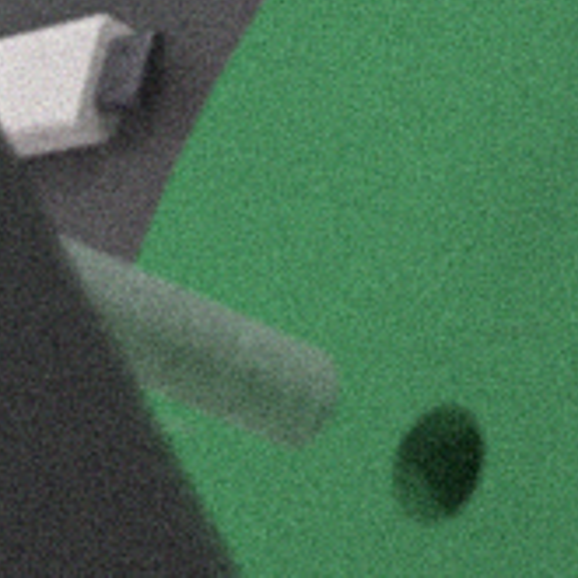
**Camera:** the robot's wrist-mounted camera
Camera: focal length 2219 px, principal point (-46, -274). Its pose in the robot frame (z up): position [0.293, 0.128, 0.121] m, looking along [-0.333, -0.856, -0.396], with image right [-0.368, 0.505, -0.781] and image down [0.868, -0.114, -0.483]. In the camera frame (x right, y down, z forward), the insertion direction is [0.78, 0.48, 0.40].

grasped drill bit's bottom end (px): (312, 402)
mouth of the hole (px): (437, 464)
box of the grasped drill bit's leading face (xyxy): [286, 363, 338, 442]
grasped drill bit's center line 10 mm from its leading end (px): (178, 344)
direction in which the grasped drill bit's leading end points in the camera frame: [0.83, 0.44, 0.34]
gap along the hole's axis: 10.8 mm
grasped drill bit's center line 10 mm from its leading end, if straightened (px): (188, 339)
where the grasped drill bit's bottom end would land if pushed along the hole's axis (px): (438, 466)
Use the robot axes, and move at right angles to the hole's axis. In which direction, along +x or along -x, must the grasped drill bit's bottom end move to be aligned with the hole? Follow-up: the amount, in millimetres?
0.1 mm -x
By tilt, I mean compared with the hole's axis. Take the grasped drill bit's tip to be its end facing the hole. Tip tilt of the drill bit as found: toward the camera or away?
As found, the tip is tilted 4° toward the camera.
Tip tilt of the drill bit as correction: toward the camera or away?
As correction, the tip should be tilted 4° away from the camera.
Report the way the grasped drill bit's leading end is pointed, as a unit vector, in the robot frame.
[-0.04, 0.08, -1.00]
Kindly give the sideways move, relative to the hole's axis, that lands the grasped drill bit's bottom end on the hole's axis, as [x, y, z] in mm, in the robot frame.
[-0.1, -0.1, 0.0]
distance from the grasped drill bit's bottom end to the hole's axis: 0.2 mm
